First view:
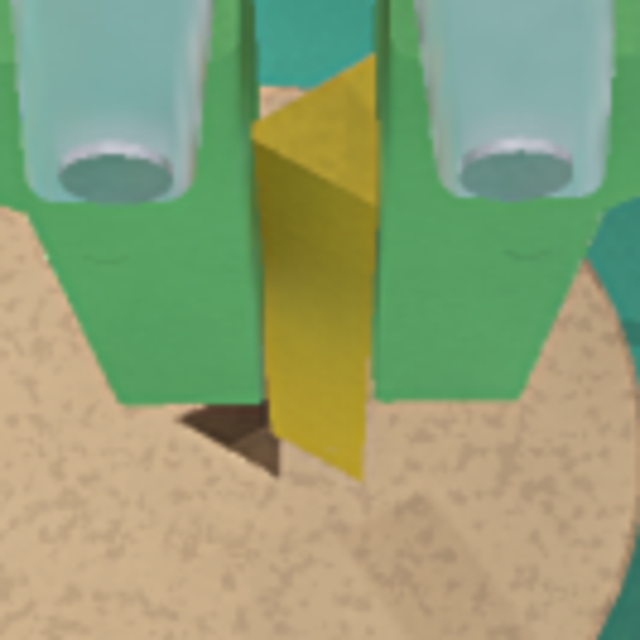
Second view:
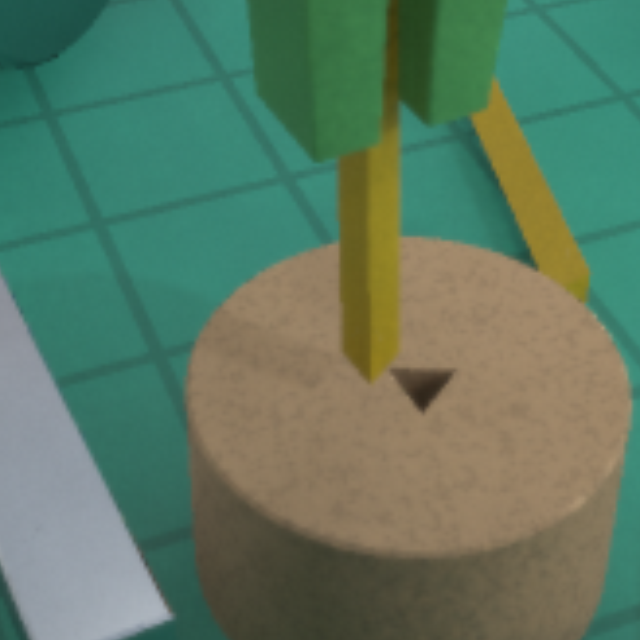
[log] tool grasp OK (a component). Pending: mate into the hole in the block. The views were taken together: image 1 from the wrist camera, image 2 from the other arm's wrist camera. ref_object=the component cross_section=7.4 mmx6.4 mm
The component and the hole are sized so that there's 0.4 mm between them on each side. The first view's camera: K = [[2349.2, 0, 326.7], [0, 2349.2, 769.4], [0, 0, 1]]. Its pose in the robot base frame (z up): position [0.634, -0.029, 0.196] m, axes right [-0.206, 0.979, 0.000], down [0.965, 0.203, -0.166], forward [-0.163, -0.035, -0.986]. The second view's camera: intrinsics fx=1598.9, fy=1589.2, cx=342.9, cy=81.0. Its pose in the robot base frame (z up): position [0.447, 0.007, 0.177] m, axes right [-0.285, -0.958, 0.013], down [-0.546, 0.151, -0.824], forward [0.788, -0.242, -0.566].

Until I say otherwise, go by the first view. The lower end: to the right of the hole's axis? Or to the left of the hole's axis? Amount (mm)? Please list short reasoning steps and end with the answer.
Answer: Lower end at (331, 432), hole at (246, 419)
Gap along the axis ≈ 4.3 mm
Pushed straight in, it lands at (331, 451)
Its miss has a component of 83.2 px right
Scale that way ≈ 13.72 px/mm
Offset = 83.2 / 13.72 = 6.1 mm
=> 6.1 mm right
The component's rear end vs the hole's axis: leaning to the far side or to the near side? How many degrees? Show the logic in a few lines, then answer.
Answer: Lower end at (331, 432)
50 mm back along its center line: (330, 192)
If it were straight, that would be at (333, 125)
The difference has a component of 66.5 px to the near side
At about 18.89 px/mm, that's 66.5 / 18.89 = 3.5 mm
Its rear end leans asin(3.5 / 50) = 4° that way, so its lower end points to the far side
=> 4 degrees to the near side
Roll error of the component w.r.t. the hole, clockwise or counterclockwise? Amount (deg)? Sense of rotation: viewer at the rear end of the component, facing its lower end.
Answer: 1 degree counterclockwise
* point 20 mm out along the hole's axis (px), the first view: (236, 322)
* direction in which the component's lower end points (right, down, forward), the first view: [0.00, 0.10, 1.00]
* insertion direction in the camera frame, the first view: [0.00, 0.17, 0.99]
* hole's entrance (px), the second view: (422, 383)
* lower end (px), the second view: (370, 363)
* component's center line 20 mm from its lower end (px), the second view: (369, 233)
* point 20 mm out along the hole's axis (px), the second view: (429, 263)
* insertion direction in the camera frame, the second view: [-0.01, 0.82, 0.57]
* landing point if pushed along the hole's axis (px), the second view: (370, 387)
